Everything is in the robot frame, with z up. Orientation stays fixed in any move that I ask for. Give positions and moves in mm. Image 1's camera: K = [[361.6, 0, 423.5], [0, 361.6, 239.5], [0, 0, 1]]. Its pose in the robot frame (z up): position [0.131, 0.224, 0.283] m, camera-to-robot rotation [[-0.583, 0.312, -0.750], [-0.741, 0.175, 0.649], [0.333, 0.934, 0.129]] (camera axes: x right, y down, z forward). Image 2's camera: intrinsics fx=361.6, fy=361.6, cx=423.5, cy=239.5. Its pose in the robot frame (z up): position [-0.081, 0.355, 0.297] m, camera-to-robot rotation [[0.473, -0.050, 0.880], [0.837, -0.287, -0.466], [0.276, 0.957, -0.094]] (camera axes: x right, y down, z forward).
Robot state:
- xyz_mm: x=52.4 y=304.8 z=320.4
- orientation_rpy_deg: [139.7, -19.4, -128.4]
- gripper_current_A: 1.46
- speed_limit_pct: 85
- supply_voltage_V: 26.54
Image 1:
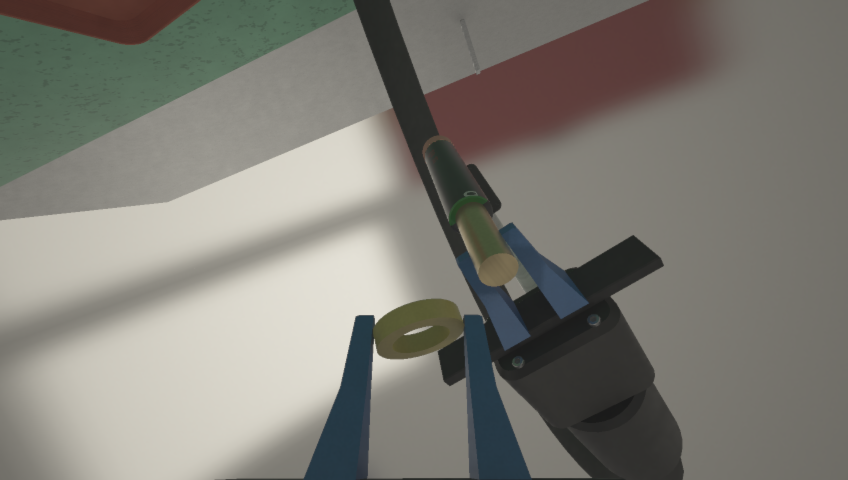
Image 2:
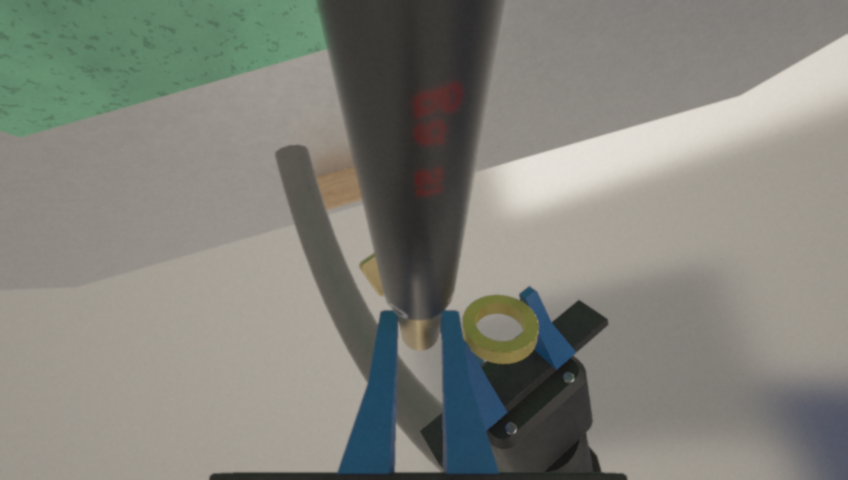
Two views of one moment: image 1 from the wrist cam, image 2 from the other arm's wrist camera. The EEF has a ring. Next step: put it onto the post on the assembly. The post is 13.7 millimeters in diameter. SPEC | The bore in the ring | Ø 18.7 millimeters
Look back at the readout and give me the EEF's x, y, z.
x=52.4 y=304.8 z=320.4
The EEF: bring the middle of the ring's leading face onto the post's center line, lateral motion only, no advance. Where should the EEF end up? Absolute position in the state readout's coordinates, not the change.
x=34.7 y=279.4 z=317.6
